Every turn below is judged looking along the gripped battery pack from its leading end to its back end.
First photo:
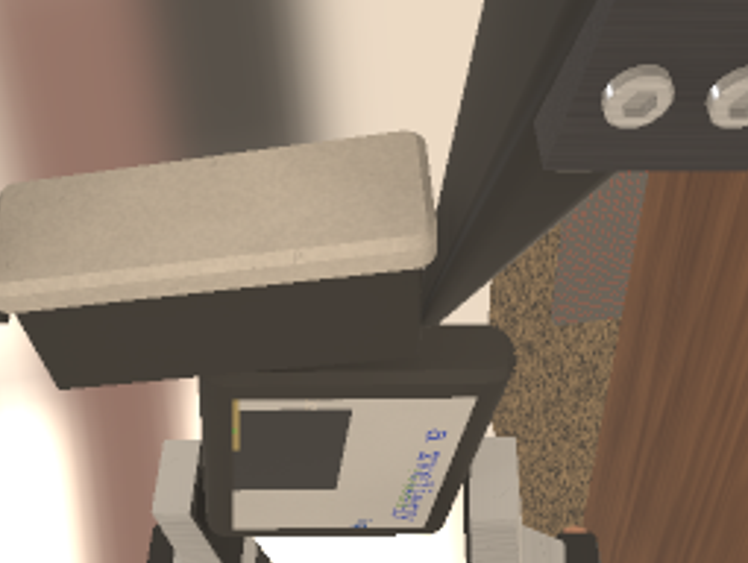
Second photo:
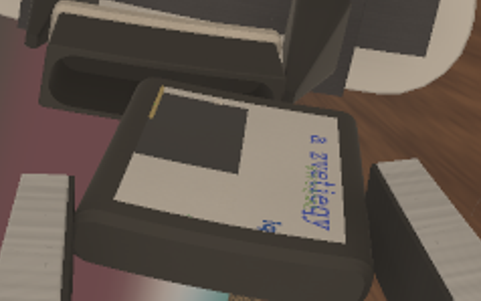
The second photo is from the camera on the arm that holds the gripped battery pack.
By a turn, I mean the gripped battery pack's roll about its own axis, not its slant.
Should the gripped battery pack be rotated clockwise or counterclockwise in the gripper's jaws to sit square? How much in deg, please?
Clockwise, 8.2°
